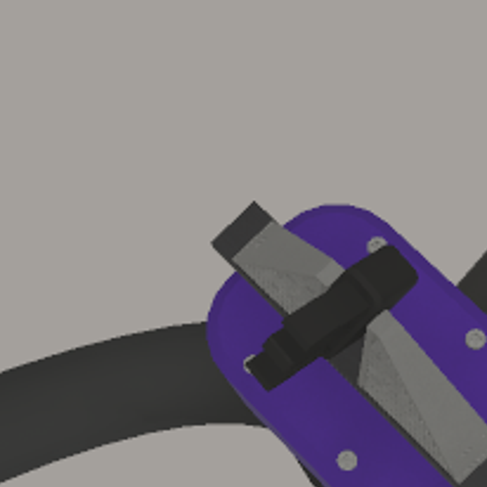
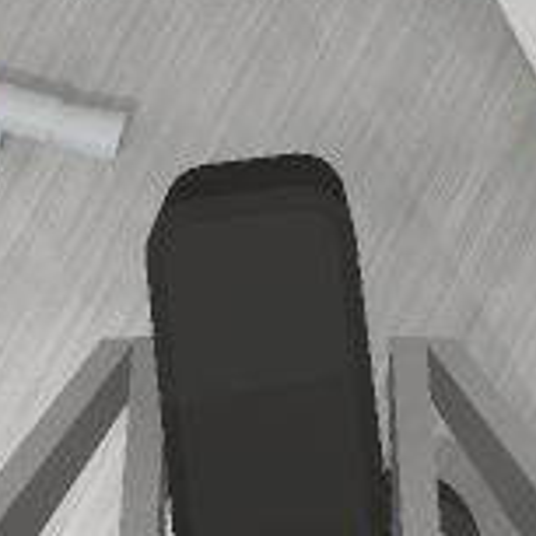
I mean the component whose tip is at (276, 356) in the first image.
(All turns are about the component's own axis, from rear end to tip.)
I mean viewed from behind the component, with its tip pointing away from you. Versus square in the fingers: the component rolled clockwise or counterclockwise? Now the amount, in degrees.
Counterclockwise, 6.7°
